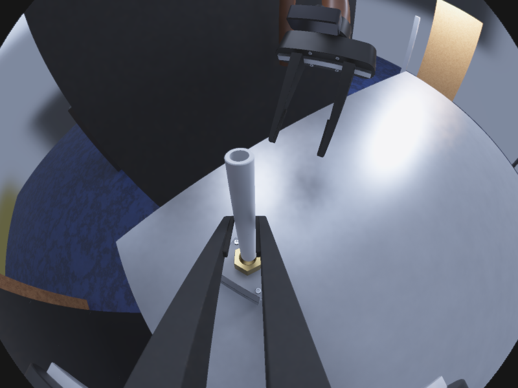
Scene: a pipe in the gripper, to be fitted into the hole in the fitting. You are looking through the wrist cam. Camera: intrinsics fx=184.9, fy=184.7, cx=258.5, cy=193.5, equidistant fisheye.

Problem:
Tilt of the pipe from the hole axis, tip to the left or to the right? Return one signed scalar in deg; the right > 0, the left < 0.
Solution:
2.5
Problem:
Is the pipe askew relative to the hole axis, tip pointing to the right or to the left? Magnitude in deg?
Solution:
right, 2.5°
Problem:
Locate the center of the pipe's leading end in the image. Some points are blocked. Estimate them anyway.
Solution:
(248, 254)
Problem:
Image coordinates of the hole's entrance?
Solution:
(247, 257)
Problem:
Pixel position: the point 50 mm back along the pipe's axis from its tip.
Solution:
(245, 226)
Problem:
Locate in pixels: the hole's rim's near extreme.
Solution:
(247, 264)
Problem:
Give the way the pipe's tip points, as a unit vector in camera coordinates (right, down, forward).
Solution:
[0.00, 0.68, 0.73]
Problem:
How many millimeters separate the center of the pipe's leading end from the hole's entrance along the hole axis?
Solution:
Hard to tell at this size: about 0 to 11 mm. A closer look would settle it.
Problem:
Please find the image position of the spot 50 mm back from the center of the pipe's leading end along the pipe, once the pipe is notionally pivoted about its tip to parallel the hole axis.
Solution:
(248, 226)
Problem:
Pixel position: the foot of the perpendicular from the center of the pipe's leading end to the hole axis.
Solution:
(247, 254)
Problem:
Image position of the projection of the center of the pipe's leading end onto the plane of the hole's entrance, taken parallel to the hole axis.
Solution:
(248, 257)
